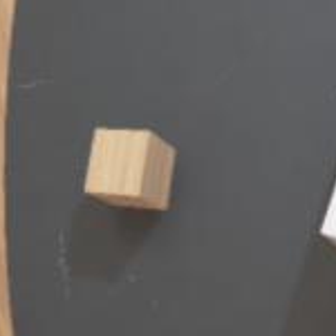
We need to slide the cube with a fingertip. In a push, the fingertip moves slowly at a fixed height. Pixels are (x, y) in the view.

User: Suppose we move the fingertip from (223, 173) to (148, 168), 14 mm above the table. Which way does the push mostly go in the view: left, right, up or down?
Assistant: left

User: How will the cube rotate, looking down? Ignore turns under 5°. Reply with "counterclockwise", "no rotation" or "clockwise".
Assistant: no rotation
